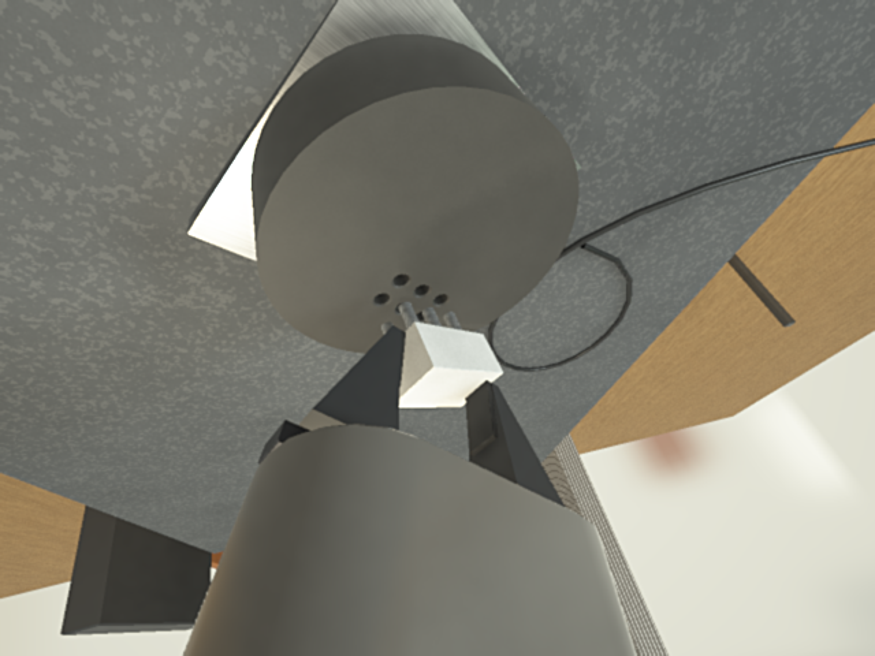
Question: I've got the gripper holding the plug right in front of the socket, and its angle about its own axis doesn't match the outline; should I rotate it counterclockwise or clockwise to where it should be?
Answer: Rotate it 7° clockwise.

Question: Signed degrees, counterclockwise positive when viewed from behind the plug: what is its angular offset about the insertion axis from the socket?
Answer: +7

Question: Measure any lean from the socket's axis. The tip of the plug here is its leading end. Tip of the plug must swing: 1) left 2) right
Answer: 2

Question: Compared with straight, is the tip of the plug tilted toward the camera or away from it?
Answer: The tip is tilted 5° toward the camera.

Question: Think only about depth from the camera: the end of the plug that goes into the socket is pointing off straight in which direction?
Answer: Toward the camera
